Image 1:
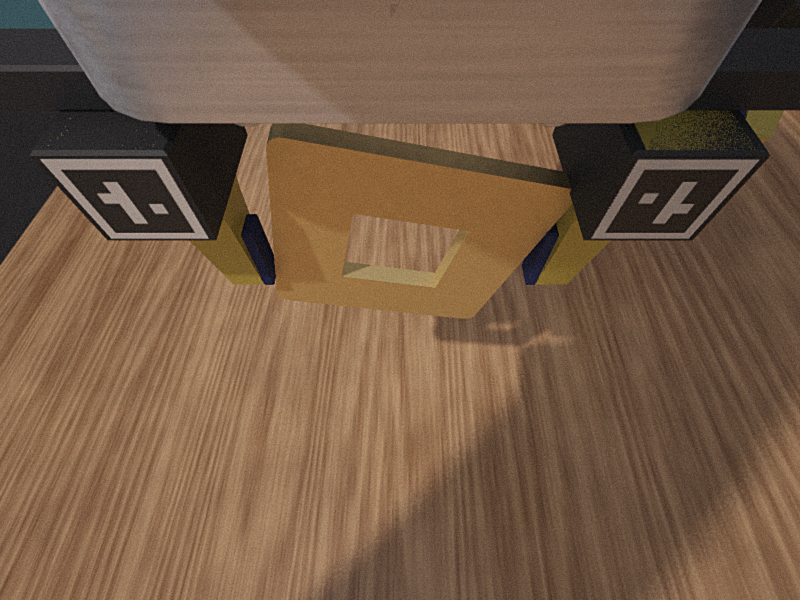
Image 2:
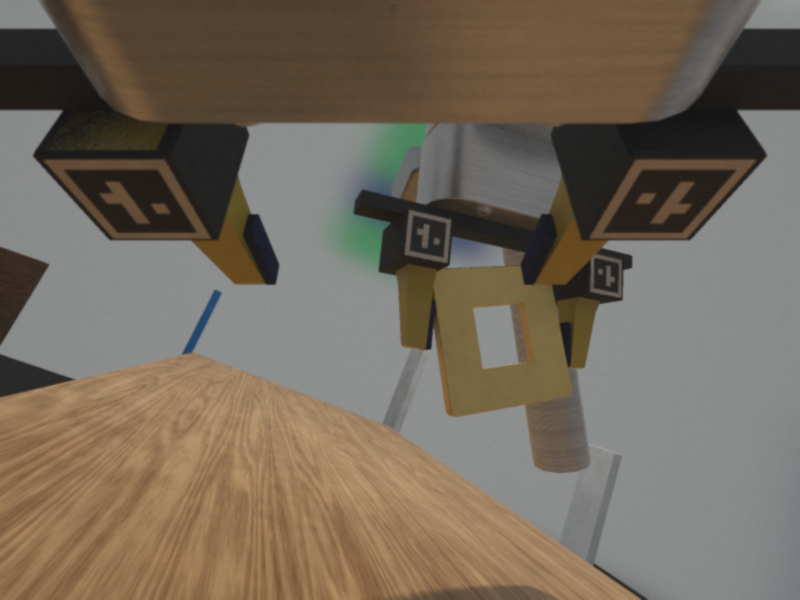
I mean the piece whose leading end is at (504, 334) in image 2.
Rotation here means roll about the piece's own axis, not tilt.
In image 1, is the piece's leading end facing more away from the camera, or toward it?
Away

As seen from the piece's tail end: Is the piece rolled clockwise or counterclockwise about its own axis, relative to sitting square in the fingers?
Clockwise

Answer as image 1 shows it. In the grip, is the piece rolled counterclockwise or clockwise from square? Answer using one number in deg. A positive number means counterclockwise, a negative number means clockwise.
-13

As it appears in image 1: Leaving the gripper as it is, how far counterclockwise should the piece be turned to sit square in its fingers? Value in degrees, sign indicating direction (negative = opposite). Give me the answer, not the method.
+13

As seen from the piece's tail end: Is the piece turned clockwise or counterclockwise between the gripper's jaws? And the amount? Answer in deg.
13 degrees clockwise
